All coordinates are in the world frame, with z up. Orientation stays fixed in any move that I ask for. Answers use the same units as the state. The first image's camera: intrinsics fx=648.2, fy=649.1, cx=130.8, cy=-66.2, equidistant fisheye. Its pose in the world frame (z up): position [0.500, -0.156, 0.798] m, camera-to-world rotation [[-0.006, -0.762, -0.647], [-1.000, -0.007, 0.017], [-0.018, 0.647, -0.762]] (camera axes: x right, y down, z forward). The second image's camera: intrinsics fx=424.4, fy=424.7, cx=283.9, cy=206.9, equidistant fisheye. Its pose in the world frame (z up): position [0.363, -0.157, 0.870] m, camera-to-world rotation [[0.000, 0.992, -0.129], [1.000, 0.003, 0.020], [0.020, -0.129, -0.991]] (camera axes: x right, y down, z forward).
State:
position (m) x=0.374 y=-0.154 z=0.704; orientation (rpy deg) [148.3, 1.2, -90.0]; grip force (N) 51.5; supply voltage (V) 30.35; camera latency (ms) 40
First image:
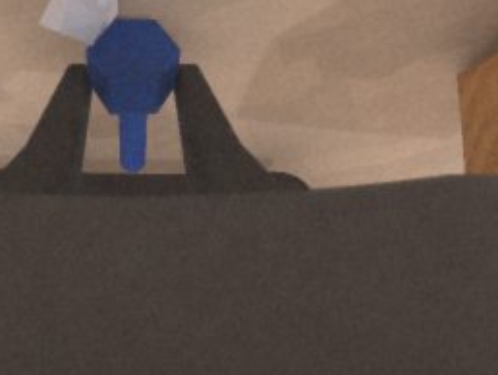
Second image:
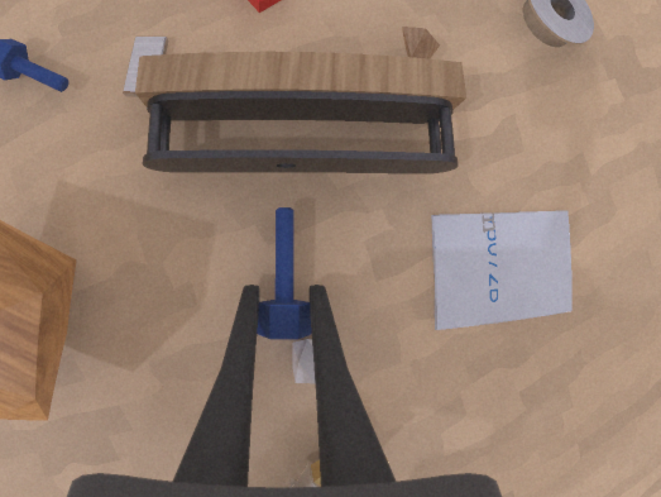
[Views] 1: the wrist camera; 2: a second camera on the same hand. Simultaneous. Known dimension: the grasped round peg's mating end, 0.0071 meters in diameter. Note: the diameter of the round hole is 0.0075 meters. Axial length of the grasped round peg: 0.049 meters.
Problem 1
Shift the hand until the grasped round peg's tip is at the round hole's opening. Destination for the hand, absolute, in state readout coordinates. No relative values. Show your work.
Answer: Now at x=0.374 y=-0.154 z=0.704
Move by x=-0.015 y=0.000 z=0.007
x: 0.374 - 0.015 = 0.359
y: -0.154 + 0.000 = -0.154
z: 0.704 + 0.007 = 0.711
Answer: x=0.359 y=-0.154 z=0.711
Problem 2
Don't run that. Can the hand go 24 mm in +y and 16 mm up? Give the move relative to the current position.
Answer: x=0.000 y=0.024 z=0.016
